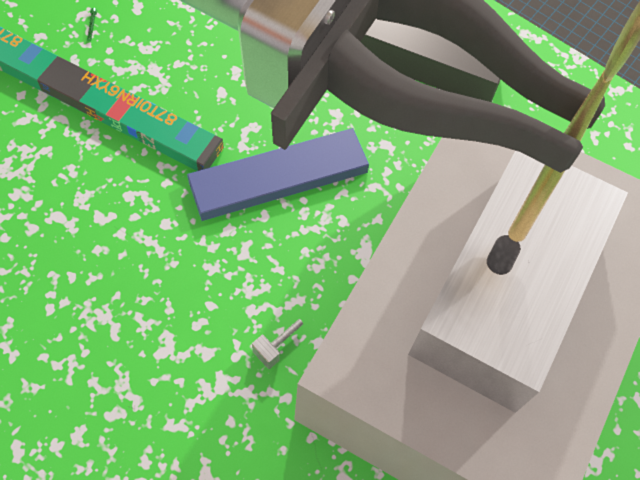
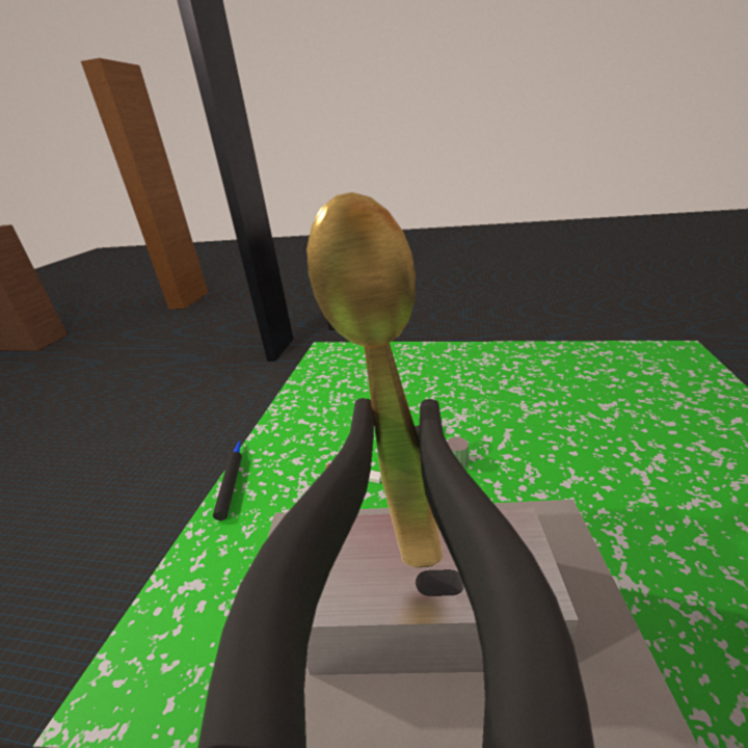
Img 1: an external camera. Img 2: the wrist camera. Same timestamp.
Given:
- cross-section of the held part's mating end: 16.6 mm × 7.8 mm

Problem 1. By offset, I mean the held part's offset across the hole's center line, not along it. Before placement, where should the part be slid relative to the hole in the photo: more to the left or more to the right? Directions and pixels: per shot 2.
It should be slid more to the right.
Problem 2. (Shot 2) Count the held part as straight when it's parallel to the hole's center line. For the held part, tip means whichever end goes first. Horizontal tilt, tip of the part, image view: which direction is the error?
Right
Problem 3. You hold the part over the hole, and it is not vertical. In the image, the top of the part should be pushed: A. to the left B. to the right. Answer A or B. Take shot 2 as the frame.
B
